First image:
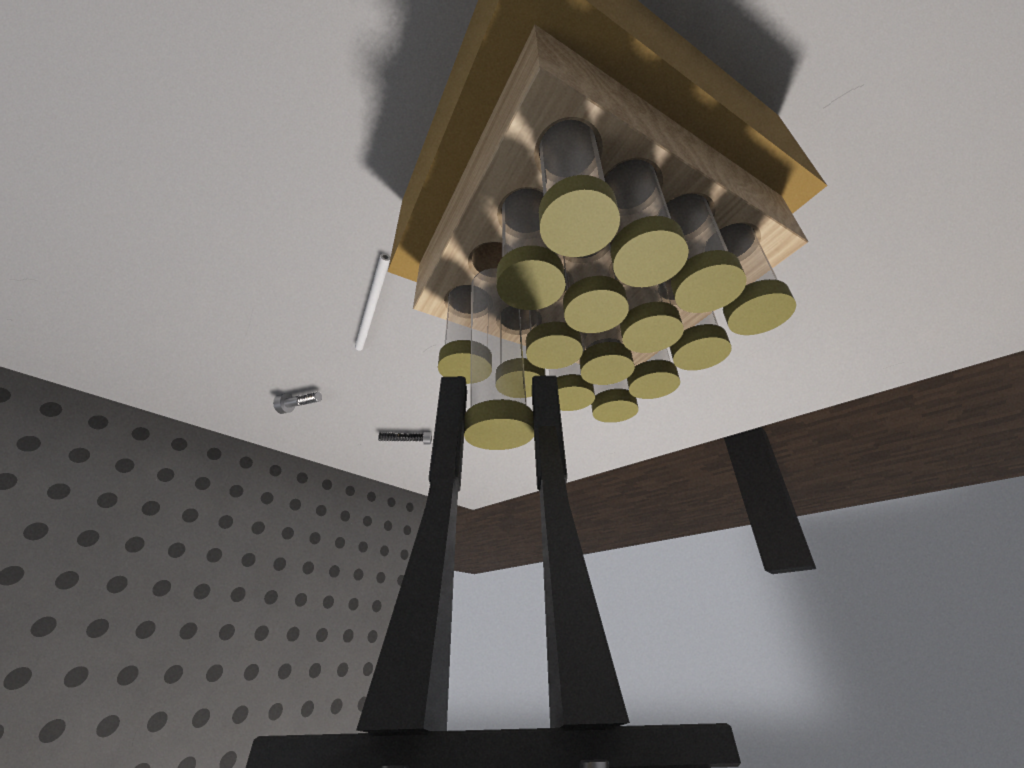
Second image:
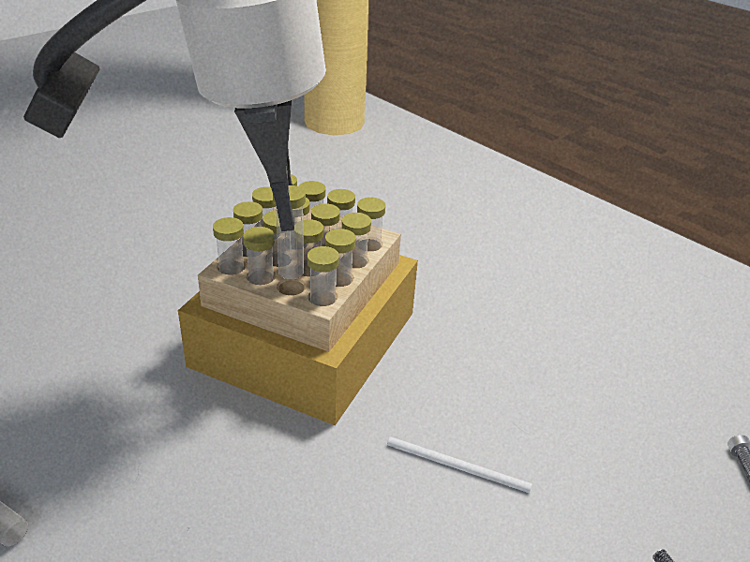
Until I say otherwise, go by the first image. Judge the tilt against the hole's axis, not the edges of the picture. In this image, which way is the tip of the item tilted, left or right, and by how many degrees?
Left, 2 degrees
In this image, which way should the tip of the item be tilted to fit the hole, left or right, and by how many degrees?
Right, 2 degrees
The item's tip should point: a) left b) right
b
